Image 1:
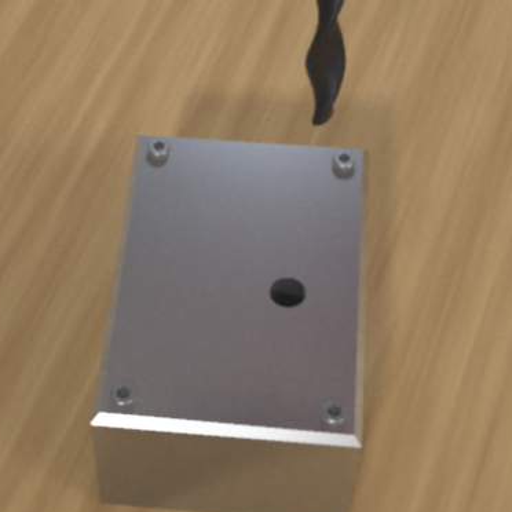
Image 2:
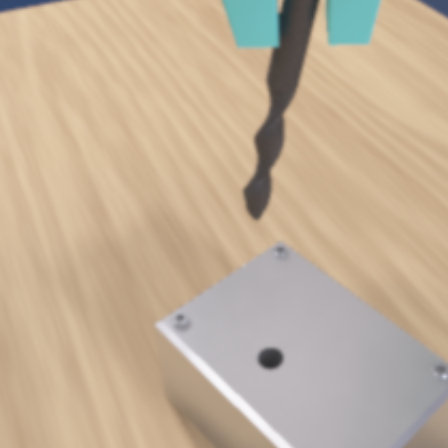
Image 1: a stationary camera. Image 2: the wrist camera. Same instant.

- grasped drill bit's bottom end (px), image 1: (322, 115)
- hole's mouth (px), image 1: (287, 292)
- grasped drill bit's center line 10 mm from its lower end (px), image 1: (325, 62)
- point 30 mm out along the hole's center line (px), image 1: (298, 194)
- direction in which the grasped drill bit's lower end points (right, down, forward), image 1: [0.07, 0.72, 0.69]
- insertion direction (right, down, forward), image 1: [0.04, 0.56, 0.83]
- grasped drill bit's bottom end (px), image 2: (252, 209)
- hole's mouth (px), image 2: (270, 358)
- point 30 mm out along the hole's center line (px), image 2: (269, 280)
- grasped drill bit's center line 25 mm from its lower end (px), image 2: (271, 128)
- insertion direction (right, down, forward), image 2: [-0.01, 0.82, 0.57]
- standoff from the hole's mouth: 53.0 mm
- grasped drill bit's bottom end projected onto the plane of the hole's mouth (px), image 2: (257, 358)
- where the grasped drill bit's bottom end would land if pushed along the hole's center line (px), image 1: (300, 303)
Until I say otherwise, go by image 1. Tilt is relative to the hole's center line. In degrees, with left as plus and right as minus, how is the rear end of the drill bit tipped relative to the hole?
+3°
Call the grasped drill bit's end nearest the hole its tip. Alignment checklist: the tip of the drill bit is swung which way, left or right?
right
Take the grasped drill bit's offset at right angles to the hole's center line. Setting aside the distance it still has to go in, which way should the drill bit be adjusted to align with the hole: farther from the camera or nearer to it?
Farther
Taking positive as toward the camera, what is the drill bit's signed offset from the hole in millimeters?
+2.4 mm
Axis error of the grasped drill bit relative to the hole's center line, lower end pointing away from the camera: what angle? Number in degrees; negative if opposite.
-12
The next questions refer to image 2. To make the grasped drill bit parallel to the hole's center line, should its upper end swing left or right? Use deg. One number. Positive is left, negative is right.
10
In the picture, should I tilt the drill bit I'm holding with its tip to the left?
No
